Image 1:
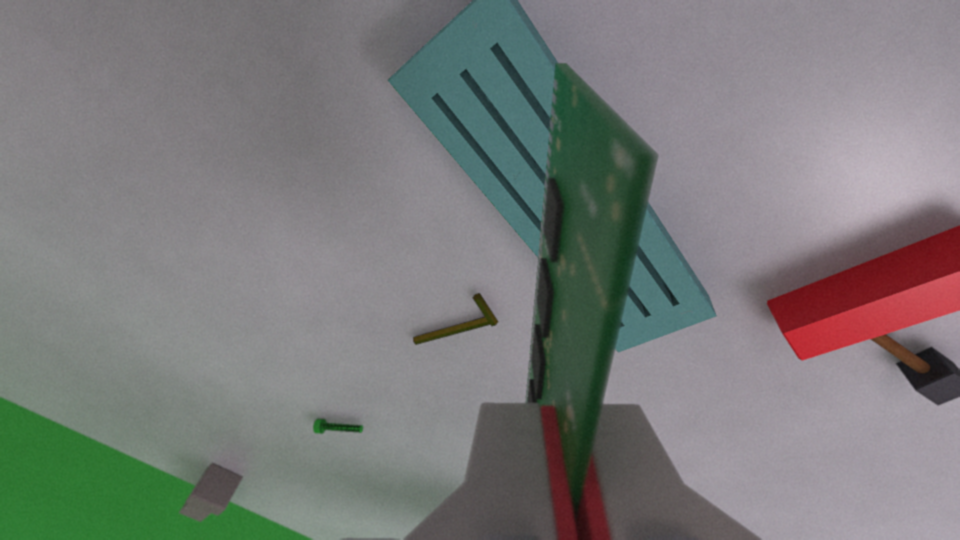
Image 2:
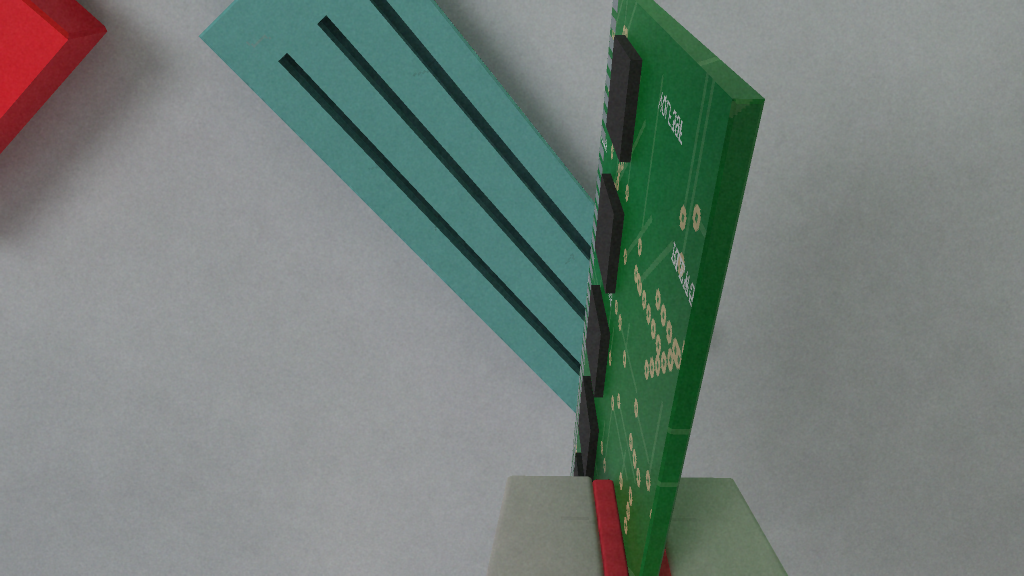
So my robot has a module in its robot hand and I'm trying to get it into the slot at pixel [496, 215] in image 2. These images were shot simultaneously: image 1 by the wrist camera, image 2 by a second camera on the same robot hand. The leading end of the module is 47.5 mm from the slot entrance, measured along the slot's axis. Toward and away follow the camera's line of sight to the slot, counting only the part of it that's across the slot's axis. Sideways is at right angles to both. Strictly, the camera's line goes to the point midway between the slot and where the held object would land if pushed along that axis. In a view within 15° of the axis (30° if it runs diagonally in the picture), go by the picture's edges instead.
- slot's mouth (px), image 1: [569, 212]
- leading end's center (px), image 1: [536, 316]
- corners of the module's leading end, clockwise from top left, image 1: [553, 80], [564, 80], [526, 454], [520, 454]
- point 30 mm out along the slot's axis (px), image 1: [571, 277]
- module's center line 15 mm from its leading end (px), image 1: [544, 368]
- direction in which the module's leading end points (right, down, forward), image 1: [0.01, -0.54, 0.84]
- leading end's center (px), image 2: [587, 346]
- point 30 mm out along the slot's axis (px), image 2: [517, 278]
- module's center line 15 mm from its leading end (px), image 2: [599, 419]
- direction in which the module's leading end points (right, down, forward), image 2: [0.01, -0.54, 0.84]
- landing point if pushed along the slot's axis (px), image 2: [533, 228]
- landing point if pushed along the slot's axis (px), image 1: [543, 201]
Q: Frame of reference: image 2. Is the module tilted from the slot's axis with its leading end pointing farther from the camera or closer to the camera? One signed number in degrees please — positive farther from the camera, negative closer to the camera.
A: -3
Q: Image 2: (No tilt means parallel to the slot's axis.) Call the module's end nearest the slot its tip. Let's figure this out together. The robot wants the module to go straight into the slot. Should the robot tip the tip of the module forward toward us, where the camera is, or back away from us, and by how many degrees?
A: Back away from us, 3 degrees.
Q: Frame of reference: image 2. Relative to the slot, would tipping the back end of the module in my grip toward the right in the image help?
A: Yes
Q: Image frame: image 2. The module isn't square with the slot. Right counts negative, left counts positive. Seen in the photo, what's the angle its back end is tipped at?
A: 9°
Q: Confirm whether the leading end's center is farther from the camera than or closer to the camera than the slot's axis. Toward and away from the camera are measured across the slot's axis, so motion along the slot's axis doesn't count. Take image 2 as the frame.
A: farther
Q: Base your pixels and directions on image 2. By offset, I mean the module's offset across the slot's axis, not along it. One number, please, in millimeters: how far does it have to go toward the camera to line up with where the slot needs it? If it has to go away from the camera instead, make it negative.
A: +6 mm
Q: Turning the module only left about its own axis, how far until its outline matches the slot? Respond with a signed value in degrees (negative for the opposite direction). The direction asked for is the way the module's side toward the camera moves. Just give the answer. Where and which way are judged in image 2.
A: 39
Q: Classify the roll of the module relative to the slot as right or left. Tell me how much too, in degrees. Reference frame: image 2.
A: 39° right
